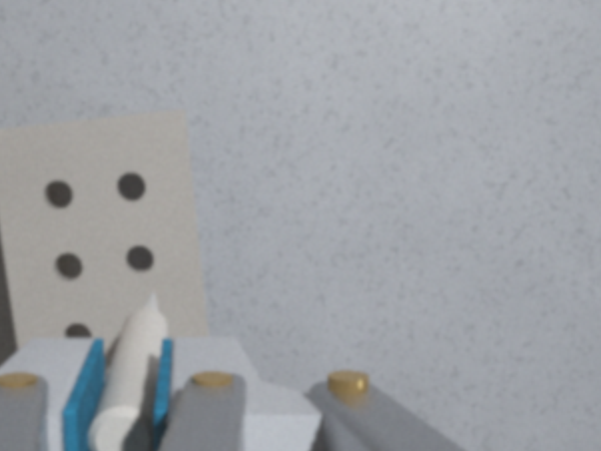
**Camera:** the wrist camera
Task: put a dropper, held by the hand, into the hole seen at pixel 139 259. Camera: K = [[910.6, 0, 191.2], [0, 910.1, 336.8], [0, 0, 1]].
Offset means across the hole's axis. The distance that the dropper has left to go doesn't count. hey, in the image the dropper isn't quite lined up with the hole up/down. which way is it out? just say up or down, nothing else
down
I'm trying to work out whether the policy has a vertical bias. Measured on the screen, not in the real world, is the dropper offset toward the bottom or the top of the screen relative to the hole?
Bottom
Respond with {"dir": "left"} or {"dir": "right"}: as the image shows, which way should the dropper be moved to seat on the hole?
{"dir": "left"}
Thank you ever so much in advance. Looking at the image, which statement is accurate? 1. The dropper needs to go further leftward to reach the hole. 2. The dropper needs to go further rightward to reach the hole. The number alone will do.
1
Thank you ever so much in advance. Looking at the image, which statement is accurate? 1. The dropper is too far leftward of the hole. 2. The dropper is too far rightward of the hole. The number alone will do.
2
